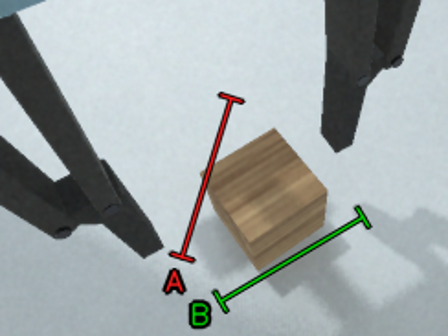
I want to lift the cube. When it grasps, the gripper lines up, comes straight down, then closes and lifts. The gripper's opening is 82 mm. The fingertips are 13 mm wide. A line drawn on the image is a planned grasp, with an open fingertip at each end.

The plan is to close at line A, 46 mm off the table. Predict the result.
The fingers miss it, and close on air.
